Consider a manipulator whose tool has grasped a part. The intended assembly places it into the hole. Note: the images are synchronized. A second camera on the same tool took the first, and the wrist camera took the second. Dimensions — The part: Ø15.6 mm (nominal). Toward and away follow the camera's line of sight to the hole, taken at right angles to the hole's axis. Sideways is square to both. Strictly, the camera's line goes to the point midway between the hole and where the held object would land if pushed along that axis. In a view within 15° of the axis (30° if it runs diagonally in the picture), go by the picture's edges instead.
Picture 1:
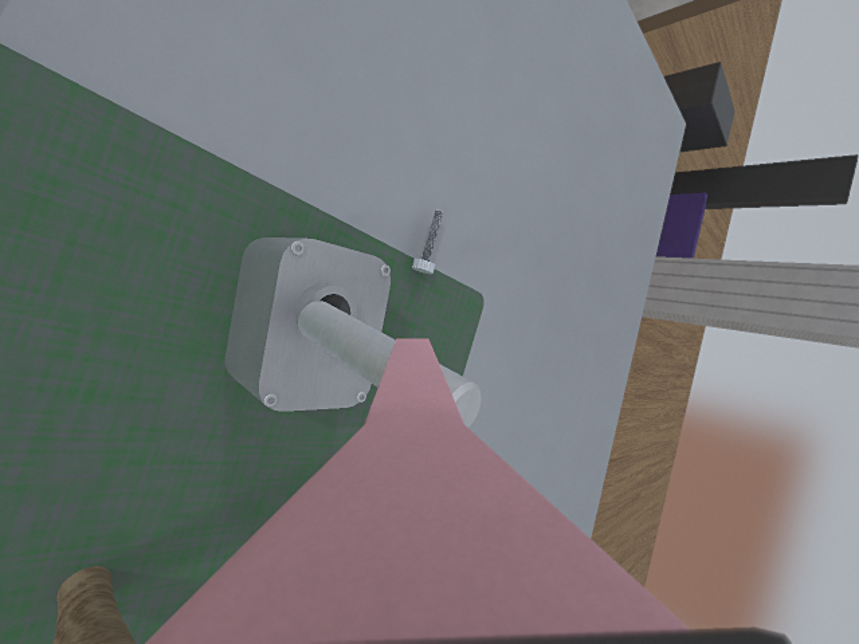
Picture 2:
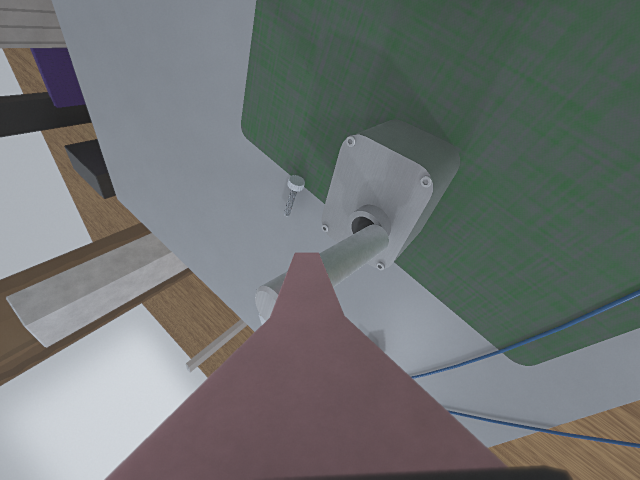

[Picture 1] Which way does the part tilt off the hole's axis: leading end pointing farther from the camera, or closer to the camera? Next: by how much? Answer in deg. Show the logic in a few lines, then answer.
Leading end at (315, 318)
50 mm back along its center line: (393, 367)
If it were straight, that would be at (391, 345)
The difference has a component of 10.1 px farther from the camera
At about 2.45 px/mm, that's 10.1 / 2.45 = 4.1 mm
Its back end leans asin(4.1 / 50) = 5° that way, so its leading end points closer to the camera
So: Closer, 5 degrees

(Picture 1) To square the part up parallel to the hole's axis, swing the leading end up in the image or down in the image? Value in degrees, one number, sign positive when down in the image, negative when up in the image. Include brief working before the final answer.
Leading end at (315, 318)
50 mm back along its center line: (393, 367)
If it were straight, that would be at (391, 345)
The difference has a component of 21.3 px down in the image
At about 3.25 px/mm, that's 21.3 / 3.25 = 6.6 mm
Its back end leans asin(6.6 / 50) = 8° that way, so its leading end points up in the image
So: 8

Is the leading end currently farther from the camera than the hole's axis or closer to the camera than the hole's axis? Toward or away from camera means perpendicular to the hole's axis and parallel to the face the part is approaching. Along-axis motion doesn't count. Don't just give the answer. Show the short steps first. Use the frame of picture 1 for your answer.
Picture 1: leading end at (315, 318), hole at (332, 314)
Picture 2: leading end at (376, 237), hole at (364, 230)
Let g be the gap along the axis, d the offset away from picture 1's camera, and s the offset downward in picture 1
s ≈ 3.9 mm
In picture 1 it looks -6.0 mm out along the axis: 0.51 g + 0.86 d - 0.02 s = -6.0
In picture 2 it looks 7.4 mm across the axis (down is positive): -0.98 d - 0.2 s = 7.4
Solving: g = 2.5 mm, d = -8.3 mm
So: Closer
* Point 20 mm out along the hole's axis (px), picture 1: (359, 322)
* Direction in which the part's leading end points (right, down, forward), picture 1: [-0.69, -0.31, 0.66]
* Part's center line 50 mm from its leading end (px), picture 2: (320, 273)
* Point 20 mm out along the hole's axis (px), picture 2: (344, 246)
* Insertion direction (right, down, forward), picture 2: [0.61, -0.45, 0.65]
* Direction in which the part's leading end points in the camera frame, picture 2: [0.62, -0.31, 0.72]
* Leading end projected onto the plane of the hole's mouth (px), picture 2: (378, 235)
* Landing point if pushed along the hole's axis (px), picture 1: (312, 317)

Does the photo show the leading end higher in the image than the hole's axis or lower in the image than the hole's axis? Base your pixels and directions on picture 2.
Lower

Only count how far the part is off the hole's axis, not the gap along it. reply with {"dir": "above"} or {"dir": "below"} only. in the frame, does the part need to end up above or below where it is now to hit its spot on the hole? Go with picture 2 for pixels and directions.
{"dir": "above"}
